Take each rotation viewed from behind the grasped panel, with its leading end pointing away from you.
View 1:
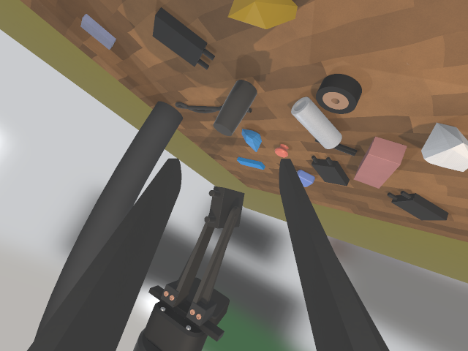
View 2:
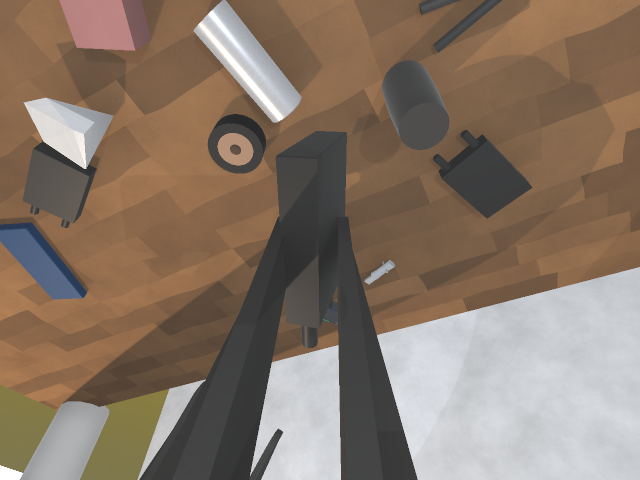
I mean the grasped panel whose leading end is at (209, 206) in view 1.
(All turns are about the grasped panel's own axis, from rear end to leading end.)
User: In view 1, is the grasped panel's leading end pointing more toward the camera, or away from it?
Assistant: Toward
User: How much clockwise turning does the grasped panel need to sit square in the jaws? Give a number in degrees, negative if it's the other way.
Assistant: -14
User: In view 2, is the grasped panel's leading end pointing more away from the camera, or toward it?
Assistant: Away
